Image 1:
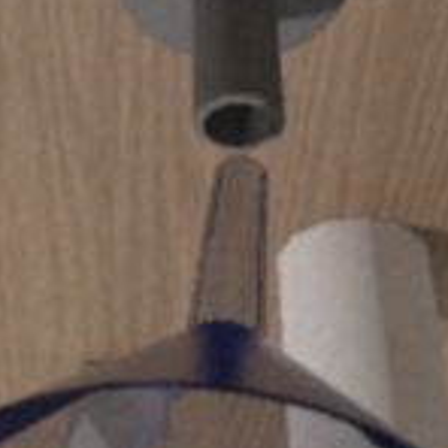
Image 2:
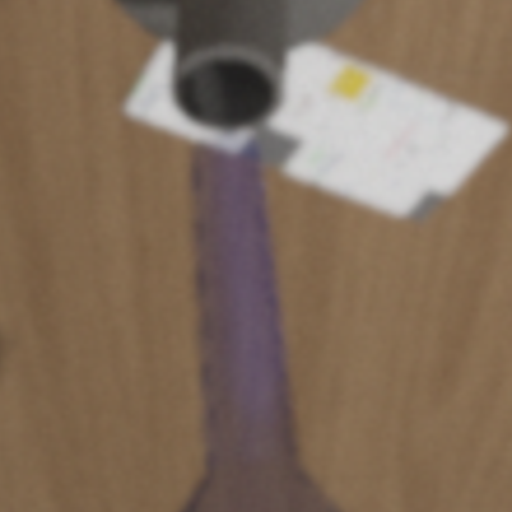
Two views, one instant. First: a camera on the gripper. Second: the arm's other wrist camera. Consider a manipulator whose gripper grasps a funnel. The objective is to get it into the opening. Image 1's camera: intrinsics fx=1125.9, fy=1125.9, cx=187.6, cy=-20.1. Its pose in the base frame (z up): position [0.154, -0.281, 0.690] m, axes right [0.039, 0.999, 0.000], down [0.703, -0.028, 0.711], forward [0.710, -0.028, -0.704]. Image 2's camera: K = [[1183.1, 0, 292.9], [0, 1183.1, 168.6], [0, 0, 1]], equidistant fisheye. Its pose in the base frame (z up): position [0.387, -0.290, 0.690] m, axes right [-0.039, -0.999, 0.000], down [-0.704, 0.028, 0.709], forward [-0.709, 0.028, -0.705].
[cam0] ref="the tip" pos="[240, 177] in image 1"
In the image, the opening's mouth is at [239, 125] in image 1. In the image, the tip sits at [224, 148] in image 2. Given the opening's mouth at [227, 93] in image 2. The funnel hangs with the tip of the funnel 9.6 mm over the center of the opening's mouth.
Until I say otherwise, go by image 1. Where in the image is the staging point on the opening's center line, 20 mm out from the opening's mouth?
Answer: [243, 238]
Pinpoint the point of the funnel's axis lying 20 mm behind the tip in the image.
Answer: [232, 262]
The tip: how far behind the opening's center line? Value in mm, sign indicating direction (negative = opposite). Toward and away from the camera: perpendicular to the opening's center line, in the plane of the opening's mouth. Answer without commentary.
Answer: 0.0
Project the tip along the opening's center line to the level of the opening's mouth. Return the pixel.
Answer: [238, 125]
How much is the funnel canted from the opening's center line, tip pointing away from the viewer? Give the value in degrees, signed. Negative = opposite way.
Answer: 21
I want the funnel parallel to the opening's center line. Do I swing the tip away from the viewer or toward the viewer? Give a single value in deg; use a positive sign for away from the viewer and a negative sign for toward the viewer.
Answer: -21
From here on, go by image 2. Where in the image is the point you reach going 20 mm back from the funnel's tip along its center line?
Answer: [239, 316]
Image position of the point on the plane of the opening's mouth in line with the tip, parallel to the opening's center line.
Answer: [228, 93]
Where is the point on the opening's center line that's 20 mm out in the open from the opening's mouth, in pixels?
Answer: [220, 216]
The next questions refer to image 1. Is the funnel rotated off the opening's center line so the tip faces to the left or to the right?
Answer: Right
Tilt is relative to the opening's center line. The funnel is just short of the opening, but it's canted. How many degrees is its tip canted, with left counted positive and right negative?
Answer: -4°
